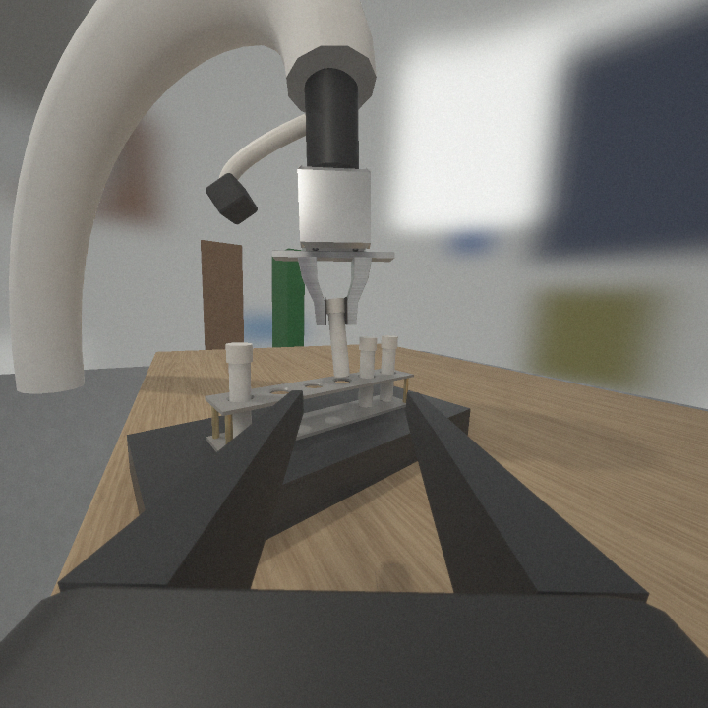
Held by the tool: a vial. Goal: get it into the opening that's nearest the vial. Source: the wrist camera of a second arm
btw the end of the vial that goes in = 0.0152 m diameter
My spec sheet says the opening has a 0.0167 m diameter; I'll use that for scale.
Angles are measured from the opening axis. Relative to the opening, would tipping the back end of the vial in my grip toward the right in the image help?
Yes
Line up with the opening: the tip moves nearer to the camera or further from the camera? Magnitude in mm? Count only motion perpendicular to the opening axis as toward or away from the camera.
Can't tell exactly from this view: probably between 2.0 mm nearer and 15.0 mm further. A closer look or another angle would help.
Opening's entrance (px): (342, 380)
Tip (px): (342, 376)
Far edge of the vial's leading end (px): (342, 375)
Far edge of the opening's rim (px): (342, 378)
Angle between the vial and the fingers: 5°
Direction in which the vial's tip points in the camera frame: [0.09, 0.99, 0.10]
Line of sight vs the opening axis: 76°
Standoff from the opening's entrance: 4.9 mm
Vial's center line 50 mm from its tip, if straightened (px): (343, 324)
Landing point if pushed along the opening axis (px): (342, 381)
